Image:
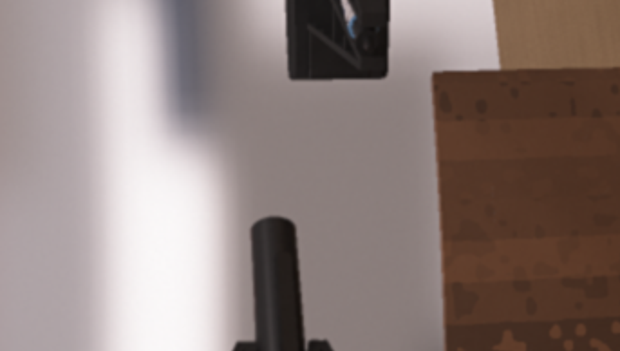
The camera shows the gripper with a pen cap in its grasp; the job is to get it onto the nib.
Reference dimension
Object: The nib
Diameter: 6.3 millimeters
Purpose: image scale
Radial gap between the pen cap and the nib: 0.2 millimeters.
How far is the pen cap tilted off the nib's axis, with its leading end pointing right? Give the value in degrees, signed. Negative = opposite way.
0
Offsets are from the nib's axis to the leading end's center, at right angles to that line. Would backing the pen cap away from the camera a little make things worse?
Yes
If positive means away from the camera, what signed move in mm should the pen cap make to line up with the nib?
-20 mm
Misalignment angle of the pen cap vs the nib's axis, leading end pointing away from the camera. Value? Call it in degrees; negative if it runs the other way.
-20
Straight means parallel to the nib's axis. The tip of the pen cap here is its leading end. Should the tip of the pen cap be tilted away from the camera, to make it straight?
Yes
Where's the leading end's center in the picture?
(273, 228)
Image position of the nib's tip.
(370, 49)
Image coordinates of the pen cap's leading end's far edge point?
(275, 241)
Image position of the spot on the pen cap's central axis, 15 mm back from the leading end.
(277, 288)
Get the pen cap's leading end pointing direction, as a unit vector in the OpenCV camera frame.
[-0.02, -0.76, 0.65]
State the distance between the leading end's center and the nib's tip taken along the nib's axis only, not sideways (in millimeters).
41
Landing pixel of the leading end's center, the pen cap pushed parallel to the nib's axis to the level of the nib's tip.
(272, 134)
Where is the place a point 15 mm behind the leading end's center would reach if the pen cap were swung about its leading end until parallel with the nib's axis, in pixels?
(273, 272)
